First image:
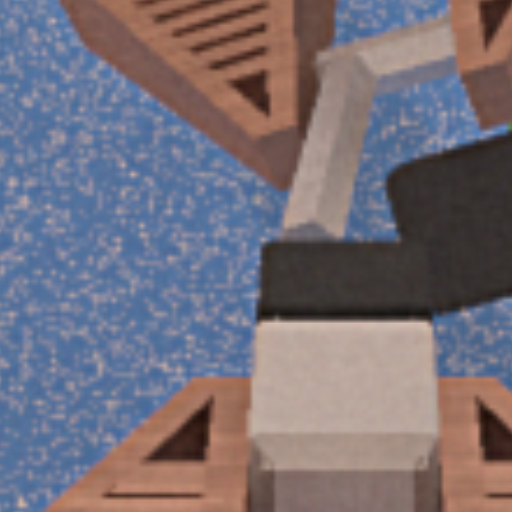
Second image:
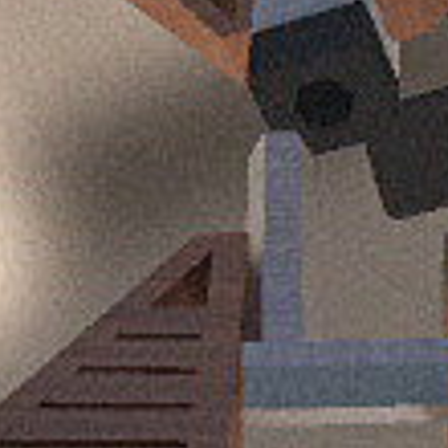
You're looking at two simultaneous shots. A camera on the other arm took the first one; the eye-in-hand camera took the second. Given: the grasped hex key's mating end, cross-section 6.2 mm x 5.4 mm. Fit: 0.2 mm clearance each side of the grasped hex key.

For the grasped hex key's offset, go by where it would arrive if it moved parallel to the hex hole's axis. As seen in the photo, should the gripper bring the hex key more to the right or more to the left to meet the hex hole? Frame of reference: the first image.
It should bring it more to the right.
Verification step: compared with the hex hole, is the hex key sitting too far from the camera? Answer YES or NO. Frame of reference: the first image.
YES
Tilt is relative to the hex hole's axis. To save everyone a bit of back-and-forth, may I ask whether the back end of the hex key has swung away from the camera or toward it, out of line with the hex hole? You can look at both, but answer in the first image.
Away
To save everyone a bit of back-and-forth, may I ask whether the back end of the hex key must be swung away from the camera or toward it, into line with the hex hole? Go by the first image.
Toward
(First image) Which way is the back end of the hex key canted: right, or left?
It's canted right.
